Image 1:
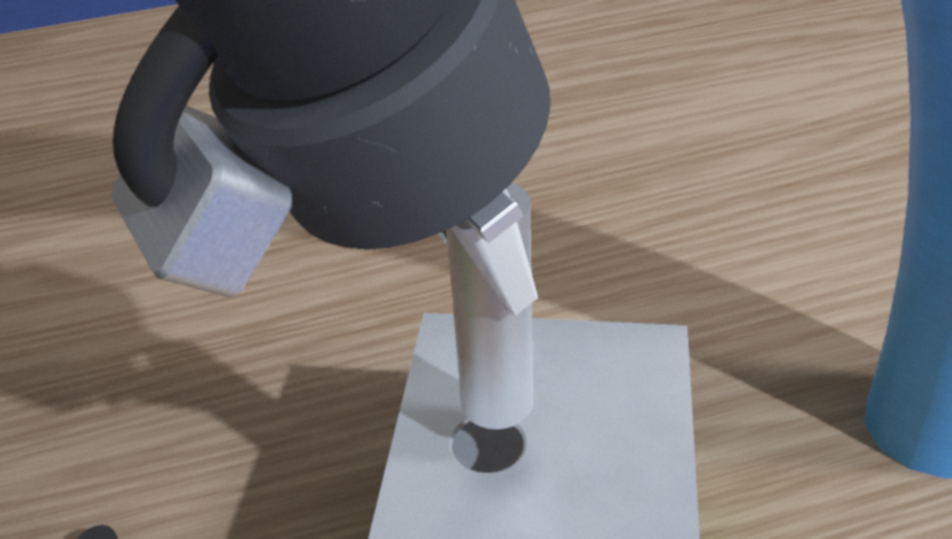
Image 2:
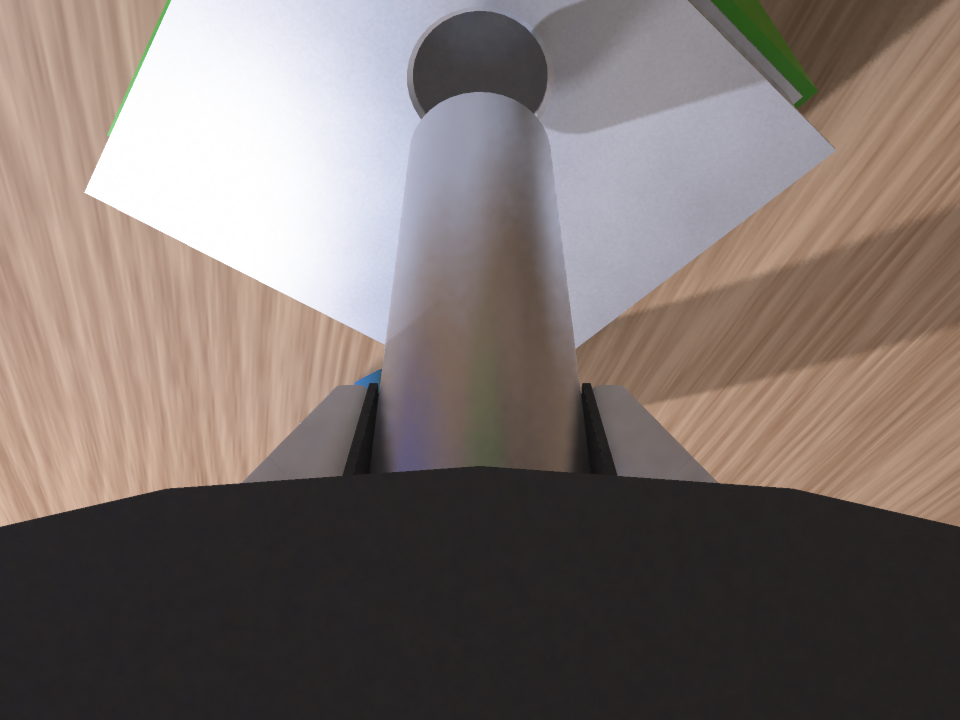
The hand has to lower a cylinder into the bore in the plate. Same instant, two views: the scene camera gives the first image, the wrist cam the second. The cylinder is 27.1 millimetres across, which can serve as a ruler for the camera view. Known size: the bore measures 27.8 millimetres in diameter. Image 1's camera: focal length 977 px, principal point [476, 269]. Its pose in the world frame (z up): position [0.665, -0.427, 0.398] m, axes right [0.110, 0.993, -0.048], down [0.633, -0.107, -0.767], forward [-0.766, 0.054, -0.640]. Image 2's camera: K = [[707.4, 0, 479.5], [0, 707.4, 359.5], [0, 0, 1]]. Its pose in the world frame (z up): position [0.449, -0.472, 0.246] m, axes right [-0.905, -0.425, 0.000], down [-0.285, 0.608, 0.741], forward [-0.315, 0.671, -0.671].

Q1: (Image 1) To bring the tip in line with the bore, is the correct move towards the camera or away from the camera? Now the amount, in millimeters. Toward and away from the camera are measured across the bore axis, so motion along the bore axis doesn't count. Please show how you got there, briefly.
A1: Image 1: tip at [497, 401], bore at [487, 442]
Image 2: tip at [479, 159], bore at [480, 82]
Let g be the gap along the axis, d the offset away from image 1's camera, and s the offset to the right in image 1
s ≈ 4.4 mm
In image 1 it looks 15.0 mm out along the axis: 0.64 g + 0.76 d - 0.01 s = 15.0
In image 2 it looks -0.1 mm across the axis (right is positive): 0.87 d - 0.5 s = -0.1
Solving: g = 20.6 mm, d = 2.4 mm
Answer: Towards, 2.4 mm

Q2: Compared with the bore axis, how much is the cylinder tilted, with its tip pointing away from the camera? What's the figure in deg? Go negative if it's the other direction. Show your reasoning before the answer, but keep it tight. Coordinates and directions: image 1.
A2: If it were straight, the cylinder would be seen about 42° from end-on
It's seen about 42° from end-on
Its tail end leans 42 - 42 = 0°
Answer: 0

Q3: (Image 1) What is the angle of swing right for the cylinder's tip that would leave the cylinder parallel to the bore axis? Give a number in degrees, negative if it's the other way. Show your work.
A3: Tip at [497, 401]
50 mm back along its center line: [492, 301]
If it were straight, that would be at [492, 301]
The difference has a component of 0.0 px left
At about 2.94 px/mm, that's 0.0 / 2.94 = 0.0 mm
Its tail end leans asin(0.0 / 50) = 0° that way
Answer: 0
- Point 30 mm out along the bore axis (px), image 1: [484, 388]
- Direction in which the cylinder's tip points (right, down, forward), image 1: [0.05, 0.77, 0.64]
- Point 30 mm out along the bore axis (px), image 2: [480, 164]
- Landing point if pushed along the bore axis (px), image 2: [479, 106]
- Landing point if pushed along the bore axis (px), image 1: [498, 436]
